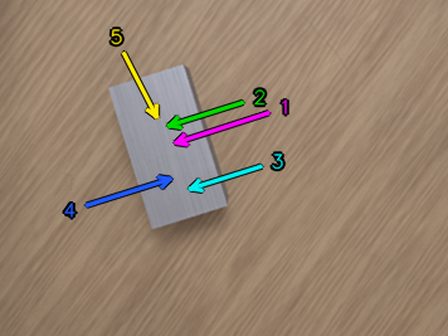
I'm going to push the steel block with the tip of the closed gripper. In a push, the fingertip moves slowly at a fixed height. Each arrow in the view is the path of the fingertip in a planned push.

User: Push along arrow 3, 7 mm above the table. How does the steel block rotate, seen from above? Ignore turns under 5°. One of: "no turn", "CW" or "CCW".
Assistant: CW

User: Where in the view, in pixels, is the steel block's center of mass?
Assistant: (171, 144)

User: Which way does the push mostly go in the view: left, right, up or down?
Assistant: left

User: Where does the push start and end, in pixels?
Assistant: From (260, 166) to (190, 188)
